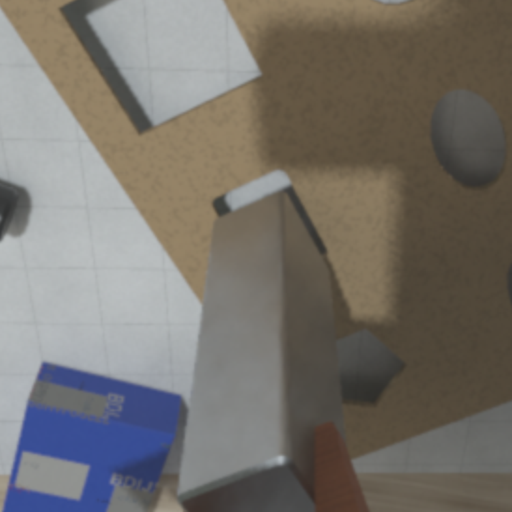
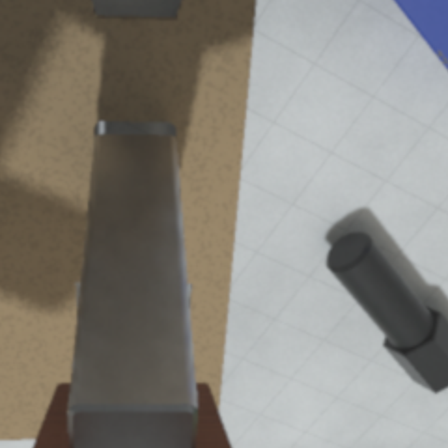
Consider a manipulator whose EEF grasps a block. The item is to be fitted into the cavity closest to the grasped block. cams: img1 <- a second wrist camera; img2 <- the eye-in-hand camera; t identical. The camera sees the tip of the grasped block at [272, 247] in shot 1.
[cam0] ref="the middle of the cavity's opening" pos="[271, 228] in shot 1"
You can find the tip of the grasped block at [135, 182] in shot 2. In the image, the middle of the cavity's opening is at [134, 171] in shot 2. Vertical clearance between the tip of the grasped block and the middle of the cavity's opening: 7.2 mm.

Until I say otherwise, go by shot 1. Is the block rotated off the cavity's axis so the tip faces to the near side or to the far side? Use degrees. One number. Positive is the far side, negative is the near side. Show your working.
If it were straight, the block would be seen about 30° from end-on
It's seen about 30° from end-on
Its tail end leans 30 - 30 = 0°
Answer: 0
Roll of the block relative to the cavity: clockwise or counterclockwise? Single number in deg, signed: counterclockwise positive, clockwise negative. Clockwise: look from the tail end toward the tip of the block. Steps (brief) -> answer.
Across its tip, its midline runs from [240, 261] to [305, 233]
Matched to the cavity, that would run from [240, 261] to [305, 233]
So it's rolled about 0°
Answer: 0
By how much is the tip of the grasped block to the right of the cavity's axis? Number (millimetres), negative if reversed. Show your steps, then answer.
Tip at [272, 247], cavity at [271, 228]
Gap along the axis ≈ 7.2 mm
Pushed straight in, it lands at [272, 232]
Its miss has a component of 1.8 px right
Scale that way ≈ 4.07 px/mm
Offset = 1.8 / 4.07 = 0.4 mm
Answer: 0.4
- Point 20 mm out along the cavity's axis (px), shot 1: [270, 272]
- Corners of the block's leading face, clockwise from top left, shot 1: [215, 221], [282, 191], [327, 272], [263, 299]
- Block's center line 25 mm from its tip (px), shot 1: [272, 306]
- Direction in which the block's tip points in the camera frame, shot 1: [-0.05, -0.56, 0.83]
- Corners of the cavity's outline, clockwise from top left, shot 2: [93, 121], [176, 122], [173, 217], [95, 216]
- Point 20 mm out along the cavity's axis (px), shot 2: [134, 215]
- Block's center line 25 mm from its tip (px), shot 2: [134, 241]
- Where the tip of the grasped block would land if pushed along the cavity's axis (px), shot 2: [135, 167]
